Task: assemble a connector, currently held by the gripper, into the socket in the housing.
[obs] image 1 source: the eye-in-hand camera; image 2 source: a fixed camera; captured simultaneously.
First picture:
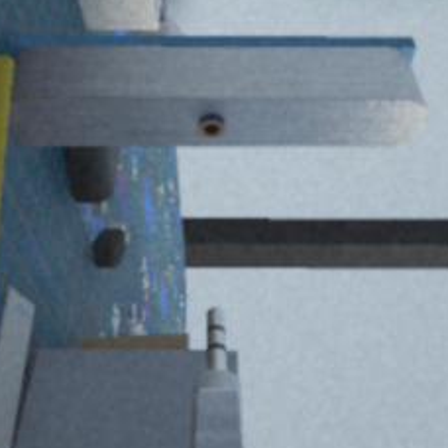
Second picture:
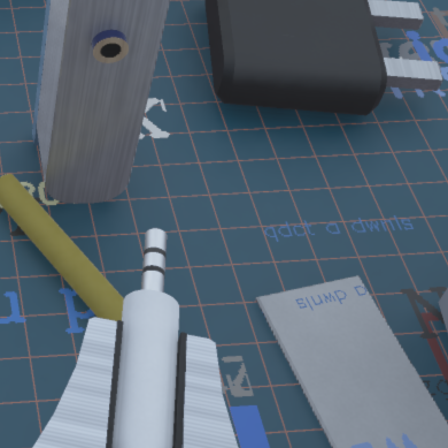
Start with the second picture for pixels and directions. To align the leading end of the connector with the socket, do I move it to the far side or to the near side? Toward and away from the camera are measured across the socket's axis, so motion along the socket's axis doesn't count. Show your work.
The second picture: leading end at (156, 232), socket at (110, 50)
The first picture: leading end at (215, 310), socket at (211, 129)
Let g be the gap along the axis, d the offset away from the second picture's camera, and s the offset to the right in the second picture
s ≈ 0.8 mm
In the second picture it looks 31.0 mm out along the axis: 0.73 g + 0.69 d = 31.0
In the first picture it looks 0.8 mm across the axis (right is positive): -0.96 d + 0.27 s = 0.8
Solving: g = 43.0 mm, d = -0.6 mm
Answer: Far side

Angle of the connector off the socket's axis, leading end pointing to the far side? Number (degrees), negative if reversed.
4

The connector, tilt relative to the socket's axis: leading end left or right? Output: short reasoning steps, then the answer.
Leading end at (156, 232)
30 mm back along its center line: (144, 400)
If it were straight, that would be at (195, 405)
The difference has a component of 48.8 px left
At about 6.97 px/mm, that's 48.8 / 6.97 = 7.0 mm
Its rear end leans asin(7.0 / 30) = 13° that way, so its leading end points right
Answer: Right

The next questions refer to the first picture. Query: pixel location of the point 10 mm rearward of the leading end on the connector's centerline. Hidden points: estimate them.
(216, 361)

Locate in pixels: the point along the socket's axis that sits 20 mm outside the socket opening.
(211, 201)

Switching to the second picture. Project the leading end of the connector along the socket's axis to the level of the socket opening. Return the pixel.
(114, 47)

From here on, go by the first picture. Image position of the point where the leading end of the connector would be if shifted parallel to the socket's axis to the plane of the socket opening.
(215, 131)

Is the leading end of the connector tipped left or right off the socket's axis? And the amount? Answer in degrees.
0°
